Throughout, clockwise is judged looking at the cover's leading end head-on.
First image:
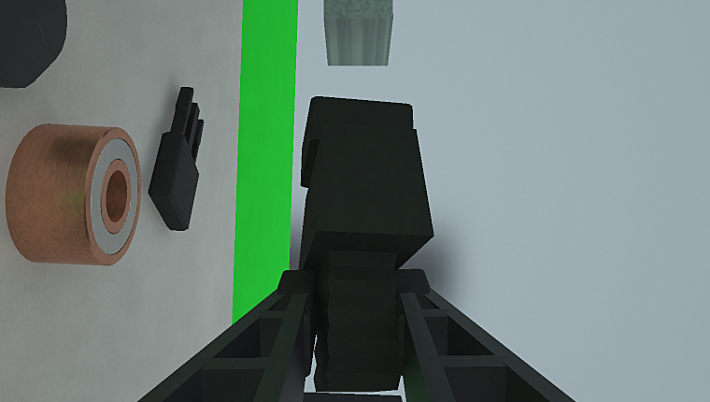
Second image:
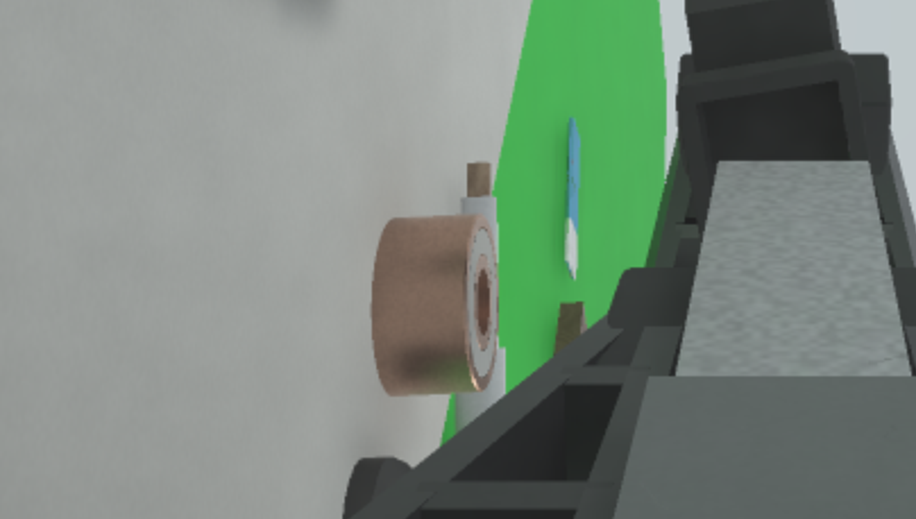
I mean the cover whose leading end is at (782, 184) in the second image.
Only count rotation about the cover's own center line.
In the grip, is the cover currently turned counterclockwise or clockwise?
counterclockwise
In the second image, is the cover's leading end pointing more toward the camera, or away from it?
toward
